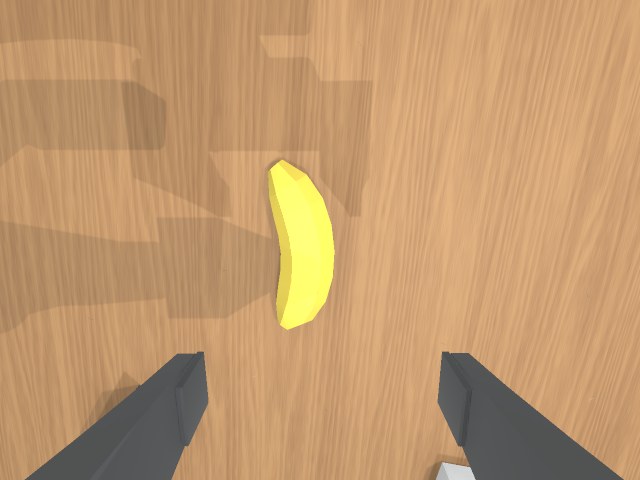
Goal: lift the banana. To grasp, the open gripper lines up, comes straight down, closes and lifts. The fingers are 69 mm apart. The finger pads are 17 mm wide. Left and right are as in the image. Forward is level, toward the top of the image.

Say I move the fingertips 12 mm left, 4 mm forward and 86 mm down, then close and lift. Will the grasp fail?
Yes.

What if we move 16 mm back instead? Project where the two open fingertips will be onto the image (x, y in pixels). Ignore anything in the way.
[211, 423] and [434, 423]

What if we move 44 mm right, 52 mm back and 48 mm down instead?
[341, 411] and [489, 411]

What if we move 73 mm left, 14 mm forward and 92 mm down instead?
[127, 249] and [252, 248]

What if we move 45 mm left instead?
[55, 376] and [286, 376]

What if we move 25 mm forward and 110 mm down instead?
[264, 224] and [380, 223]

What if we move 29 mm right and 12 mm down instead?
[305, 354] and [514, 354]

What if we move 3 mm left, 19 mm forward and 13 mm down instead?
[207, 300] and [422, 299]
